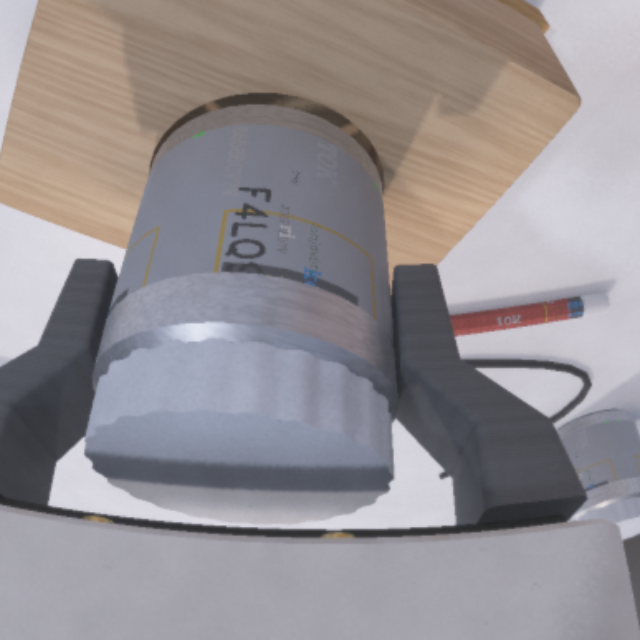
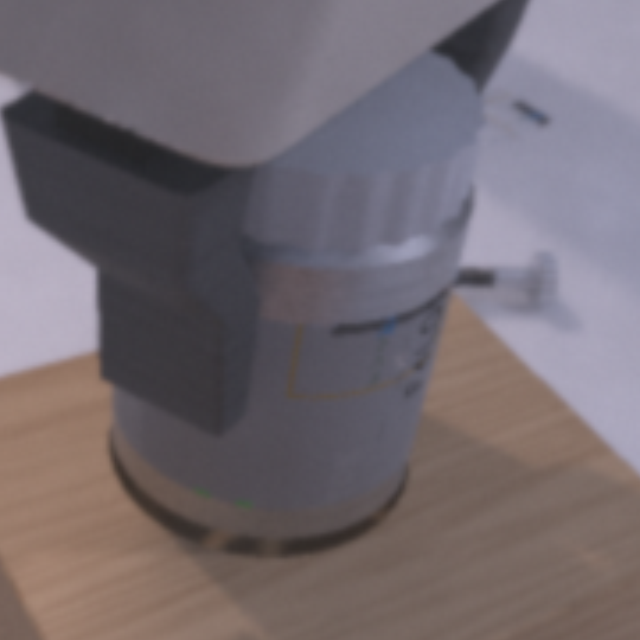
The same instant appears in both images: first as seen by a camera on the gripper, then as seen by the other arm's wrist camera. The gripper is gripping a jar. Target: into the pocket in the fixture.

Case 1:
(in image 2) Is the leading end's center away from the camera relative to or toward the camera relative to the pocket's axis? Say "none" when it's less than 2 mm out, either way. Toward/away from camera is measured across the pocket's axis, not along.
none
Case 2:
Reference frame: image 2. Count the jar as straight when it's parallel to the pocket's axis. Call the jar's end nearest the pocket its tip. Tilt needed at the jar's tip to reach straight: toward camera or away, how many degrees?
Away, 2°
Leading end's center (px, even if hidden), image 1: (265, 194)
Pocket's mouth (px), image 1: (266, 190)
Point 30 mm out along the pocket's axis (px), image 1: (261, 288)
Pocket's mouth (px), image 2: (260, 444)
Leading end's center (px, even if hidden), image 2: (260, 439)
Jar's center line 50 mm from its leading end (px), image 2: (294, 207)
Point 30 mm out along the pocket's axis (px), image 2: (276, 318)
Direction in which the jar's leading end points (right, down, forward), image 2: [-0.12, 0.72, 0.68]
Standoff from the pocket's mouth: 1 mm
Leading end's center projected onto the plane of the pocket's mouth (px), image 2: (259, 443)
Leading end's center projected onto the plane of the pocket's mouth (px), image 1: (265, 191)
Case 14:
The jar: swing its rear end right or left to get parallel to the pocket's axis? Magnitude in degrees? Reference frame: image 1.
Right, 2°
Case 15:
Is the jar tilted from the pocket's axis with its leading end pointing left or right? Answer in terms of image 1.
Right
